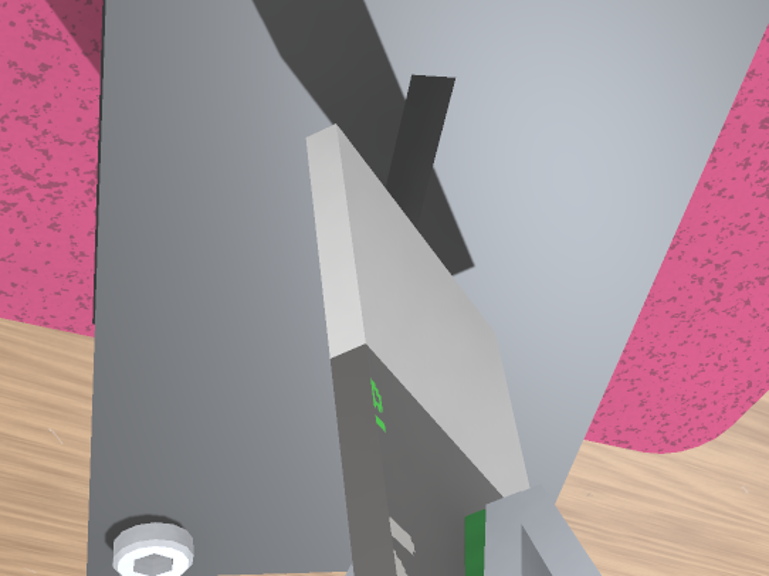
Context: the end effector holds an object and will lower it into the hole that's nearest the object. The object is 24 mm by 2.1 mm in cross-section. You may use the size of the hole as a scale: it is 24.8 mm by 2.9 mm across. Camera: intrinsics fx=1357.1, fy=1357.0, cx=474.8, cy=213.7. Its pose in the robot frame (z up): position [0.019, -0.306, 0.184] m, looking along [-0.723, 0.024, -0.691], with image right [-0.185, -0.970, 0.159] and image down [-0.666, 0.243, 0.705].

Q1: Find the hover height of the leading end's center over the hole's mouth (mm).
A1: 3.5 mm
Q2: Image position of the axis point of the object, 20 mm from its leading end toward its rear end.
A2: (453, 496)
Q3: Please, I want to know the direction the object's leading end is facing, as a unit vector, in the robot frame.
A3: [0.00, 0.00, -1.00]
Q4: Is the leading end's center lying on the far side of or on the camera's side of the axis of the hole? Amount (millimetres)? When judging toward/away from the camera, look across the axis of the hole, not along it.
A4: camera's side, 0.9 mm
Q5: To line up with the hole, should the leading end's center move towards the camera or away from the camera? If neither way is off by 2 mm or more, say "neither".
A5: neither
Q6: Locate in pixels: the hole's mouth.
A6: (399, 215)
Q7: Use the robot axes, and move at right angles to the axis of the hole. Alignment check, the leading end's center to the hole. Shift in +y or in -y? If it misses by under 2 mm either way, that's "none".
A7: none
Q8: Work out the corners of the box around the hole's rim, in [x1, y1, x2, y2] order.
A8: [352, 74, 455, 332]
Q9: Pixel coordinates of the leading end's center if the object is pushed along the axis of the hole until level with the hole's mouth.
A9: (402, 205)
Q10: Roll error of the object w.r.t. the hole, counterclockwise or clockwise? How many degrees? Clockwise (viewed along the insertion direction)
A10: counterclockwise, 37°
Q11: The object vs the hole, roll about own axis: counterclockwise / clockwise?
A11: counterclockwise
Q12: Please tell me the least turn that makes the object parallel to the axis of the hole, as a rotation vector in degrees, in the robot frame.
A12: [0, 0, 0]
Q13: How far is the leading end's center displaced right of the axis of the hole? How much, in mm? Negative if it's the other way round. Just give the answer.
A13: 0.3
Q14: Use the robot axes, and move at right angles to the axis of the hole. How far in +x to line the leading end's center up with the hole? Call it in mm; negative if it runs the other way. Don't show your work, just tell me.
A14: -0.9
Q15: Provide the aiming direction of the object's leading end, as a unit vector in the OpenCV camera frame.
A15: [-0.16, -0.71, 0.69]
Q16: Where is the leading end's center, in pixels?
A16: (408, 242)
